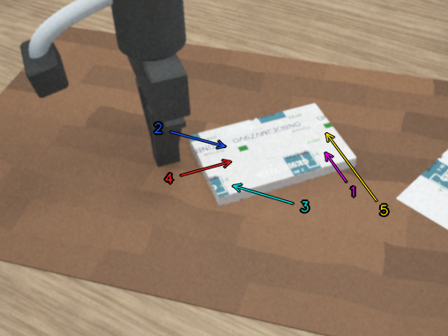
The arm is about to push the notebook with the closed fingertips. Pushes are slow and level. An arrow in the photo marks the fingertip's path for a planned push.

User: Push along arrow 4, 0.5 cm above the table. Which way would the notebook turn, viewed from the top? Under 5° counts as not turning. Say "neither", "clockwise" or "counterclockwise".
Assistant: neither
